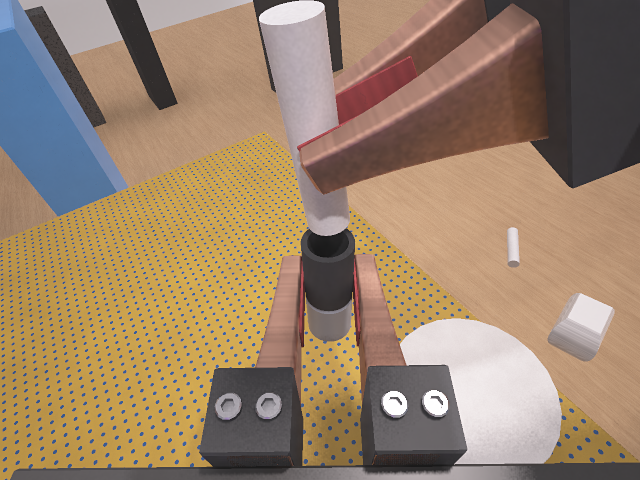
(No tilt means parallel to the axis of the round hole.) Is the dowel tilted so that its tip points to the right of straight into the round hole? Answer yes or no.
yes
